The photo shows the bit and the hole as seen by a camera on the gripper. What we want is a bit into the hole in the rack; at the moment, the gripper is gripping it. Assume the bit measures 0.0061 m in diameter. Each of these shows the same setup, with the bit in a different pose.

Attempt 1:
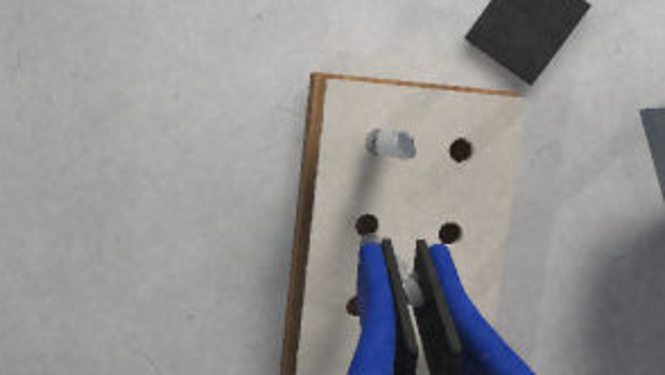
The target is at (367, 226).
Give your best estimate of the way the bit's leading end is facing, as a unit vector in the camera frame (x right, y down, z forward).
[0.00, -0.14, 0.99]

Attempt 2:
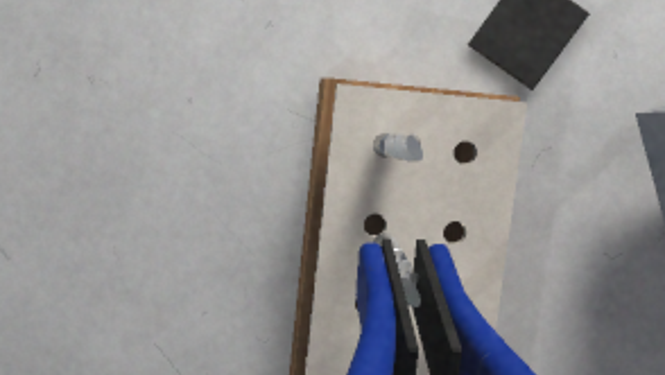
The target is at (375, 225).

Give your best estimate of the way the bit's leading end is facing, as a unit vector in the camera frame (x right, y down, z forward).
[0.07, -0.14, 0.99]

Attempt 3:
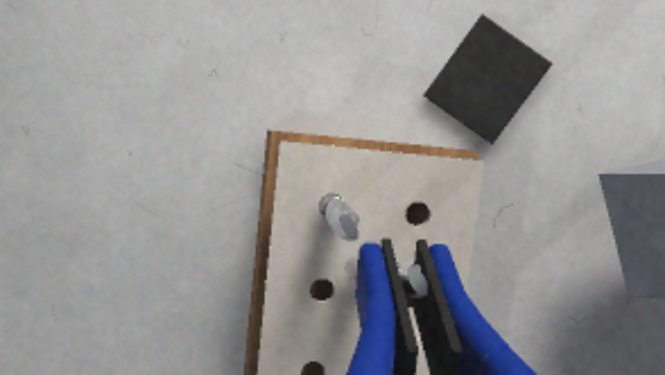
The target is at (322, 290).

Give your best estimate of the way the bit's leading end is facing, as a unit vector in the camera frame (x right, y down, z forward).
[-0.07, -0.01, 1.00]

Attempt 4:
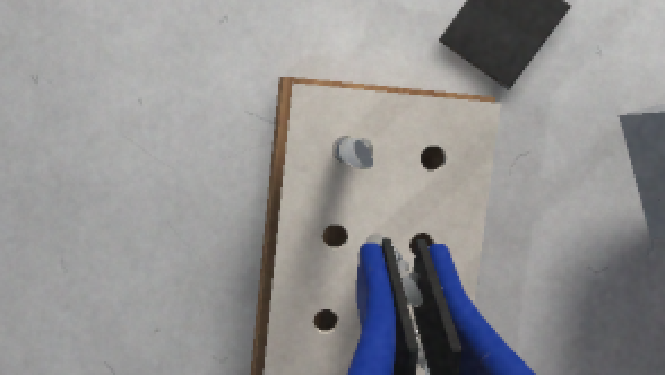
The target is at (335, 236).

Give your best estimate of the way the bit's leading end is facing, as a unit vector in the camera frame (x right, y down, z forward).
[0.03, -0.14, 0.99]

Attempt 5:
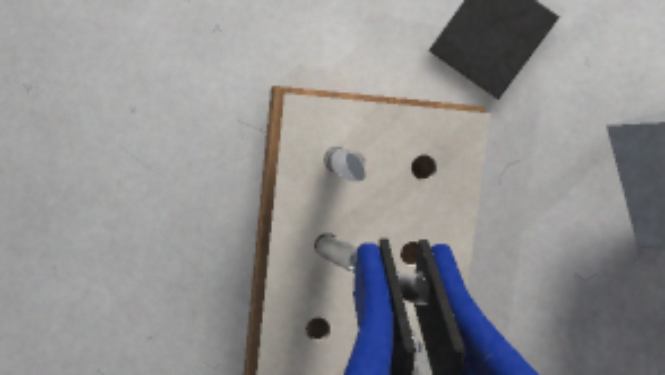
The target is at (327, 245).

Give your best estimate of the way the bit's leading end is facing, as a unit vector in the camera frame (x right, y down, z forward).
[-0.20, -0.13, 0.97]

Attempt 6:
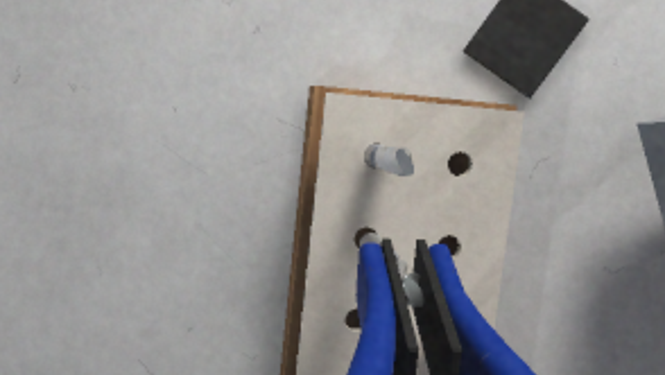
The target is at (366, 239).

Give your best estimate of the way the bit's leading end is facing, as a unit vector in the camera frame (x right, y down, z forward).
[0.00, -0.14, 0.99]
